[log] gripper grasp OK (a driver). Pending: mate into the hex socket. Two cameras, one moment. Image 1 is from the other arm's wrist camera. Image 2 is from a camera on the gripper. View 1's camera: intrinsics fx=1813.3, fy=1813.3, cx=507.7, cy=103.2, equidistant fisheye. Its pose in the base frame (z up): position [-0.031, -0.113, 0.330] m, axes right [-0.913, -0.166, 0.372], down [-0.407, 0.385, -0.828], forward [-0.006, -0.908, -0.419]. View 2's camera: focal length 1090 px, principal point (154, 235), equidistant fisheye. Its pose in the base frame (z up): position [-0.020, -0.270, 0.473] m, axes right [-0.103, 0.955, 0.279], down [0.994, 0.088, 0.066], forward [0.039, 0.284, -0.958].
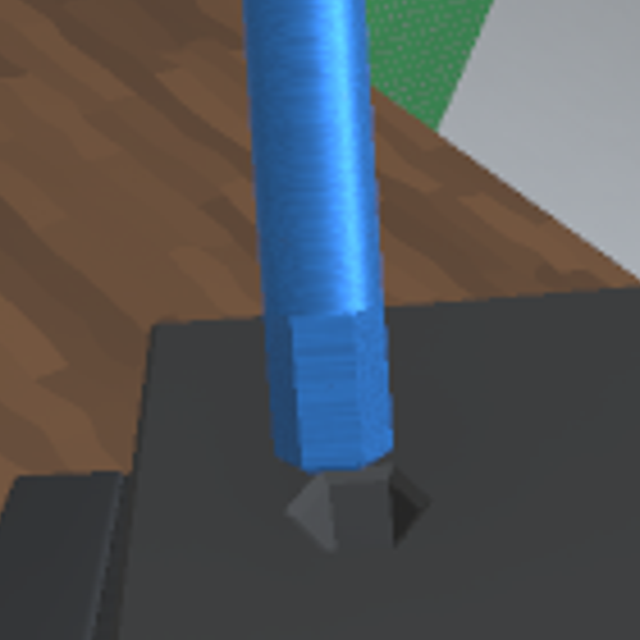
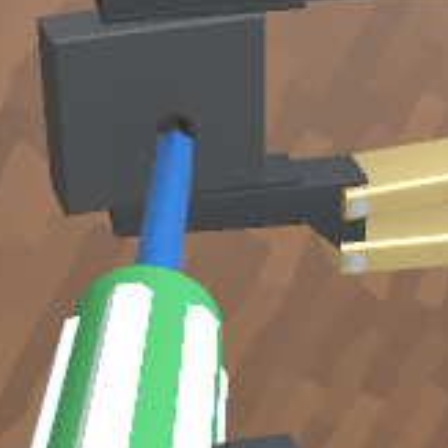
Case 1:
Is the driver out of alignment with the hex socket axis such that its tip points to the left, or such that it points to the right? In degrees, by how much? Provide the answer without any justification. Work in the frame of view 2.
right, 21°
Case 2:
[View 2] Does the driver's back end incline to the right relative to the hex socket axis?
no
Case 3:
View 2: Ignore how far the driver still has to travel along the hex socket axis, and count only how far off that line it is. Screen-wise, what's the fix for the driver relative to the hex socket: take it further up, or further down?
Take it further up on the screen.
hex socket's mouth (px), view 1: (358, 506)
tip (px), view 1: (334, 458)
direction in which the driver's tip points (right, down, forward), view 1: [0.05, 0.99, 0.10]
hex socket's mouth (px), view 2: (174, 134)
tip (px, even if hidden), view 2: (176, 146)
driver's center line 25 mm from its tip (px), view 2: (167, 202)
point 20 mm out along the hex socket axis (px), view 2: (205, 174)
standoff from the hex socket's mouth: 3.5 mm
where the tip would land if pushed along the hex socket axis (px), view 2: (171, 139)
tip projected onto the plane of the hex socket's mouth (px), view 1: (339, 501)
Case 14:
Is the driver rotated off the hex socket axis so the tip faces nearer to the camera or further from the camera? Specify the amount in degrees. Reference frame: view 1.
nearer, 21°
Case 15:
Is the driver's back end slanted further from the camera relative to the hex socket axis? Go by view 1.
yes
